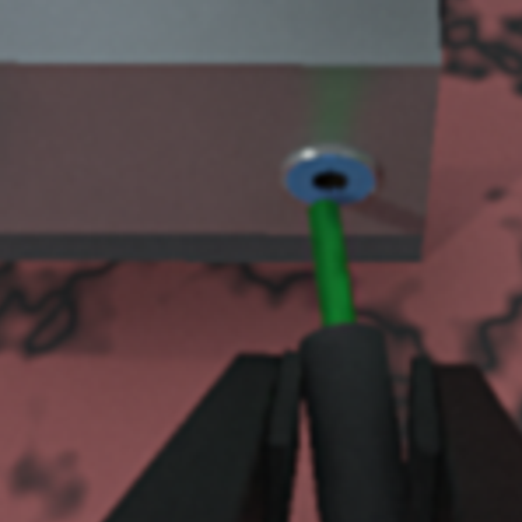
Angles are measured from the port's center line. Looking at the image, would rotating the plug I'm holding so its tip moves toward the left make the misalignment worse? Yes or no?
Yes
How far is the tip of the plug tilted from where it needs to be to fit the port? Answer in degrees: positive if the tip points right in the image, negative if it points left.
-8°
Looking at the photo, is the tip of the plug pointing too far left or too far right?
It's pointing too far left.
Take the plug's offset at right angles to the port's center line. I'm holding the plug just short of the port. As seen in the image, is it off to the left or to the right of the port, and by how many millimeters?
To the left, 0.8 mm
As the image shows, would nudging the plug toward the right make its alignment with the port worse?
No
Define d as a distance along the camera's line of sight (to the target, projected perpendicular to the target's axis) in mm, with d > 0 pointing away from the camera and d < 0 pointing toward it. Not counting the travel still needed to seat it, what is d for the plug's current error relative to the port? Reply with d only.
3.0
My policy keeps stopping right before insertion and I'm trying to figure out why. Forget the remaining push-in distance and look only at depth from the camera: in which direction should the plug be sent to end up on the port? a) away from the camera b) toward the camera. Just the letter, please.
b
